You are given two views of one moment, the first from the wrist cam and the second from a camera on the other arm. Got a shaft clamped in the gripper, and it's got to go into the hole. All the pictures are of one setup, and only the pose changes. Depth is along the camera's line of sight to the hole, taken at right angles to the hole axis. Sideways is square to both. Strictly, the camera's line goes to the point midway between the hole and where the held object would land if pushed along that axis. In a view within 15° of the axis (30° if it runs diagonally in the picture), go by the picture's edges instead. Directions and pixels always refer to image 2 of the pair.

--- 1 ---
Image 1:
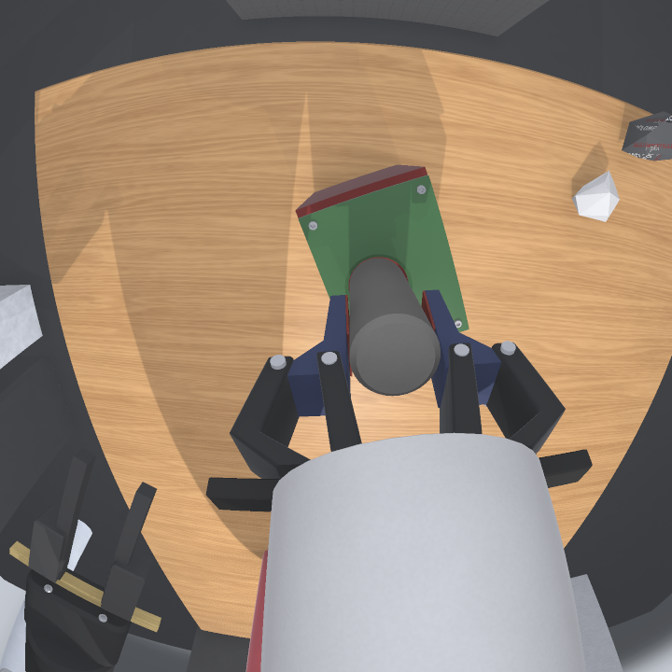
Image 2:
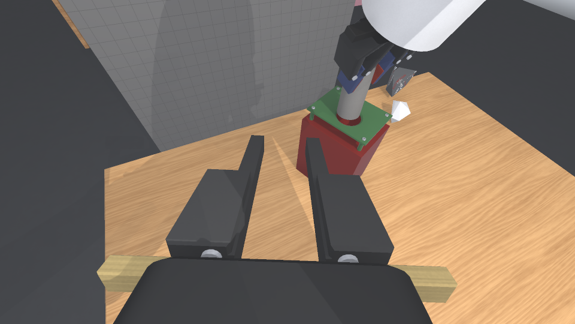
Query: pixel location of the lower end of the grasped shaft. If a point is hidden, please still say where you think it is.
(347, 113)
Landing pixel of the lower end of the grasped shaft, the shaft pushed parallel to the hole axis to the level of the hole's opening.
(347, 115)
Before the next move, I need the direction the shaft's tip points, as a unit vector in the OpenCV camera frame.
[-0.01, 0.62, 0.78]

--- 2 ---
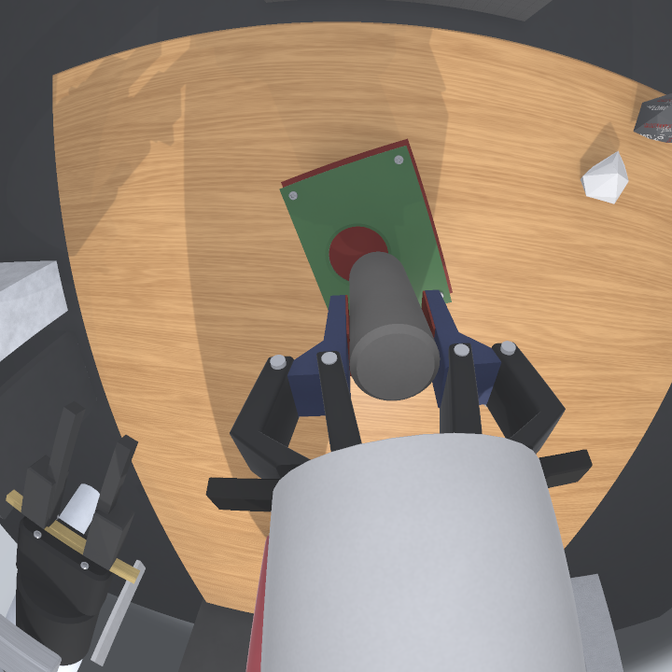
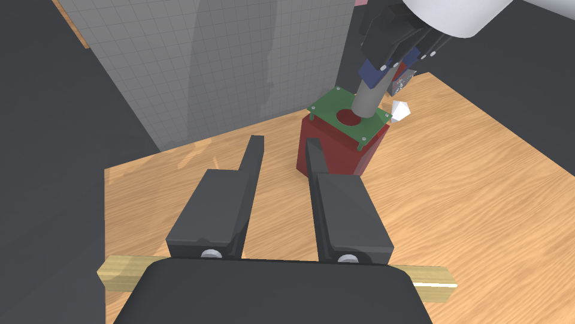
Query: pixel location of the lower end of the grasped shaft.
(362, 111)
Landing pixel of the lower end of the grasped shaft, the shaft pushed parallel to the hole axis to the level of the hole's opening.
(359, 117)
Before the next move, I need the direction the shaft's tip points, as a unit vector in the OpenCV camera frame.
[-0.11, 0.62, 0.77]

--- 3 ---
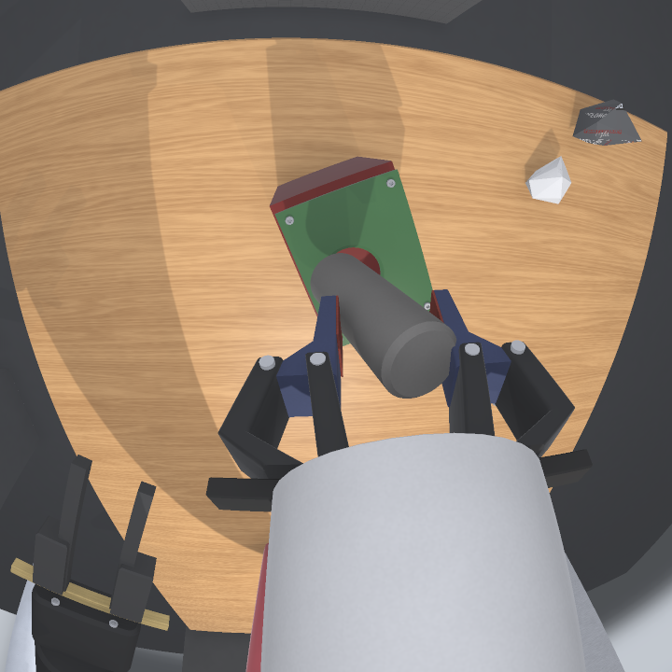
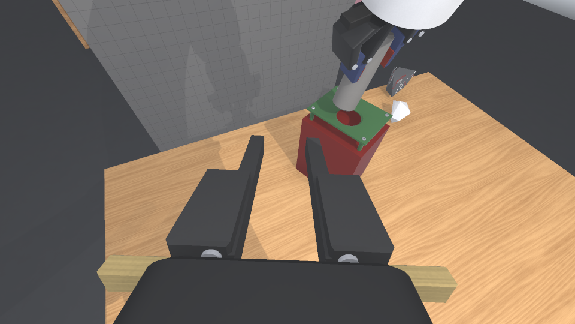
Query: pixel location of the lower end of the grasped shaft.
(343, 104)
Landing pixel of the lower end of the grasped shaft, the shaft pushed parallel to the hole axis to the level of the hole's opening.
(339, 116)
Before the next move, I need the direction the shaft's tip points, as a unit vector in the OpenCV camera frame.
[-0.24, 0.65, 0.72]
